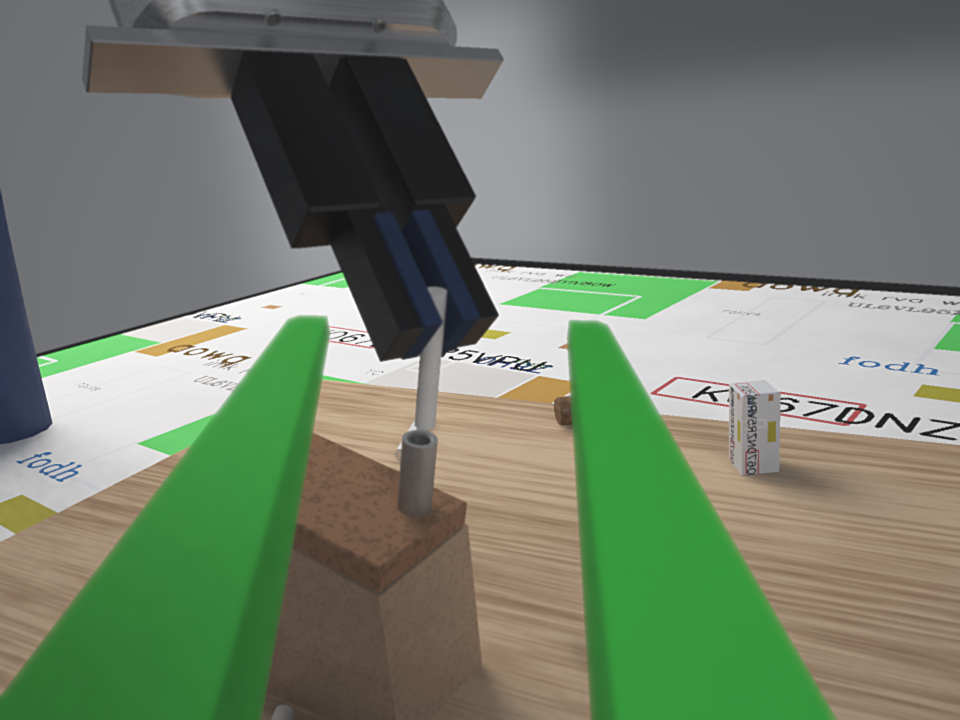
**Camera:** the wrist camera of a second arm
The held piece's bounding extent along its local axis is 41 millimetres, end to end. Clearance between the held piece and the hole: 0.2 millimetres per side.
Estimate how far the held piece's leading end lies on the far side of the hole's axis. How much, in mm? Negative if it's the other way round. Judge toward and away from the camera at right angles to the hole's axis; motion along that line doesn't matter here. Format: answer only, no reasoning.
-0.4
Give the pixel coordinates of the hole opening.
(419, 438)
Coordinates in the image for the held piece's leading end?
(424, 425)
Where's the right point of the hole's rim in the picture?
(431, 439)
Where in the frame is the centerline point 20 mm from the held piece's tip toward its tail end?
(430, 361)
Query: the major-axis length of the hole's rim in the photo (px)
22
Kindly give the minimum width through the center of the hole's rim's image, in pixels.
11
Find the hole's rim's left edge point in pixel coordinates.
(408, 437)
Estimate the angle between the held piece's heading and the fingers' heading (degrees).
53.4
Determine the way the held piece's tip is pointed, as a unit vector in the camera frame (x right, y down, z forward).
[-0.10, 0.91, 0.40]
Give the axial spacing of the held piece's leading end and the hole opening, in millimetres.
4.7
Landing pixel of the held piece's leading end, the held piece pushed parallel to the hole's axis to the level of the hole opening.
(423, 439)
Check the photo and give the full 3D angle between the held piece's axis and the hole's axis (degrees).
0.0
